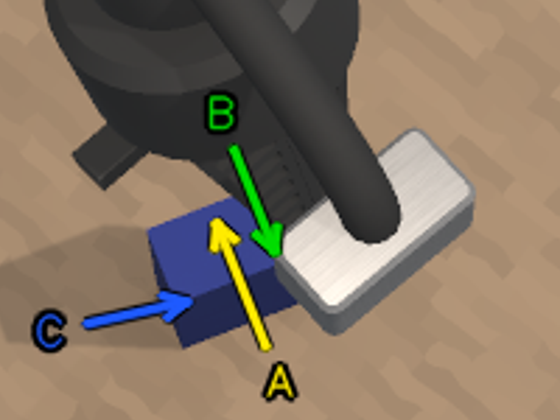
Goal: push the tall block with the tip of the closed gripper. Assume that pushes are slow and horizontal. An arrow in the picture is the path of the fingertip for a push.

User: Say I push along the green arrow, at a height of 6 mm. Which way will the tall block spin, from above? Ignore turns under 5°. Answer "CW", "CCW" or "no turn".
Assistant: CW
